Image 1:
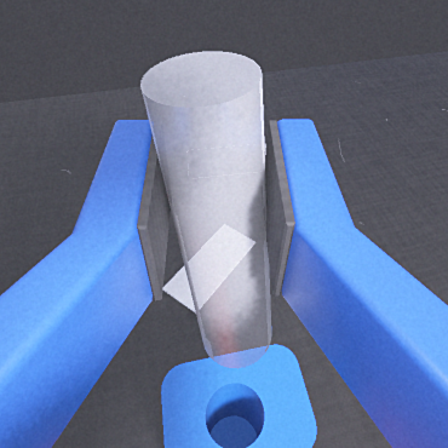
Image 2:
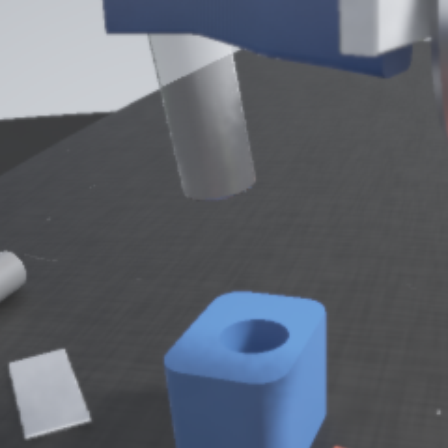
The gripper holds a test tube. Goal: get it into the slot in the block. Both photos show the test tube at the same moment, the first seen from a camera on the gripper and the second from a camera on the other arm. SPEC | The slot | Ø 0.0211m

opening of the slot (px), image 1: [235, 415]
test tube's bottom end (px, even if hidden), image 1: [237, 334]
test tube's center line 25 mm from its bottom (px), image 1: [230, 284]
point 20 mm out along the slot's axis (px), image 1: [236, 394]
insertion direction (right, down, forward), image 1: [-0.05, 0.75, 0.66]
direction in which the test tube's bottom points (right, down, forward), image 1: [0.05, 0.79, 0.62]
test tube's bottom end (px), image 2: [220, 188]
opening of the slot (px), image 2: [254, 335]
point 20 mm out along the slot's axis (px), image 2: [250, 275]
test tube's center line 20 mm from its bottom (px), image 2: [206, 120]
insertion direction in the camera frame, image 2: [0.07, 0.81, 0.58]
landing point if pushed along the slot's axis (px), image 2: [232, 330]
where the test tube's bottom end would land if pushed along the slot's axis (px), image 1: [234, 391]

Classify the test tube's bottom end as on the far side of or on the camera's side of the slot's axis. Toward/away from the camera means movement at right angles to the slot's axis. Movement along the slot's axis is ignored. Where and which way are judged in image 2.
far side

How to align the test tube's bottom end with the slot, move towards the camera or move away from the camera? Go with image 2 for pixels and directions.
towards

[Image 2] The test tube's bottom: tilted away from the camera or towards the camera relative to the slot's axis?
away

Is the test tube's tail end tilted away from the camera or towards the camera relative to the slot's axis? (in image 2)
towards

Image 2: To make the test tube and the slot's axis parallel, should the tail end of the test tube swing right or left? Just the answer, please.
right

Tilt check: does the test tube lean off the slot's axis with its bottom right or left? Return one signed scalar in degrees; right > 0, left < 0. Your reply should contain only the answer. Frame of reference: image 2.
6

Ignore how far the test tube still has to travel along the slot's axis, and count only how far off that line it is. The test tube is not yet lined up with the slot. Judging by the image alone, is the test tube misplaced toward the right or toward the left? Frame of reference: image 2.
Toward the left

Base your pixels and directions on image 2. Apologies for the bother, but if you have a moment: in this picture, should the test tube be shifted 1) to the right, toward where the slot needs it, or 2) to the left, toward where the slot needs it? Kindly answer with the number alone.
1

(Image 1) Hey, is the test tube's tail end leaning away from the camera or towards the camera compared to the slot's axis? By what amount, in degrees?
3° away

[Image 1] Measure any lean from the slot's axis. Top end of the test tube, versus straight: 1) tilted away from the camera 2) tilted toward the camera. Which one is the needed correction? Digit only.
2
